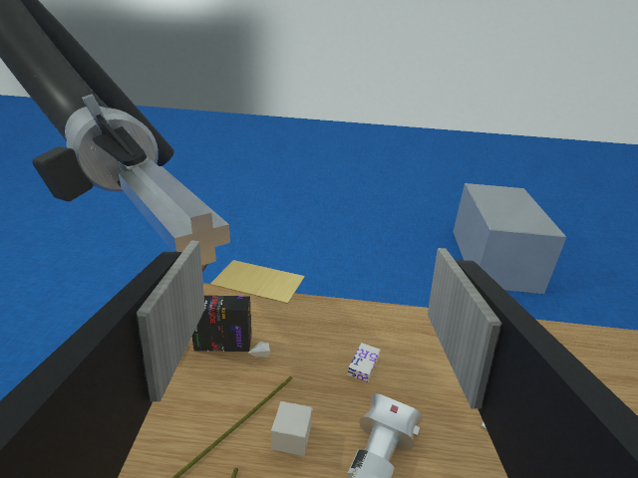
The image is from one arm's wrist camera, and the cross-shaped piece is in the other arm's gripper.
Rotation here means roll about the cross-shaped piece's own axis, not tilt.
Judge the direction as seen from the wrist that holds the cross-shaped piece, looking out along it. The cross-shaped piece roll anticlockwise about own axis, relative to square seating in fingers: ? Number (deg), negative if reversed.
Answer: 17
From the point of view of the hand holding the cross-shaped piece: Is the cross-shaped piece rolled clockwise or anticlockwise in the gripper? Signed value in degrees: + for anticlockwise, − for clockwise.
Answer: 17
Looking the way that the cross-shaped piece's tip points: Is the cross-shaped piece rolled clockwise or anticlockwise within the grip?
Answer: anticlockwise
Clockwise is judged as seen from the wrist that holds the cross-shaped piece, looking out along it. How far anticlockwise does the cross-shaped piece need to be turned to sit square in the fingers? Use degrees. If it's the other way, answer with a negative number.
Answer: -17
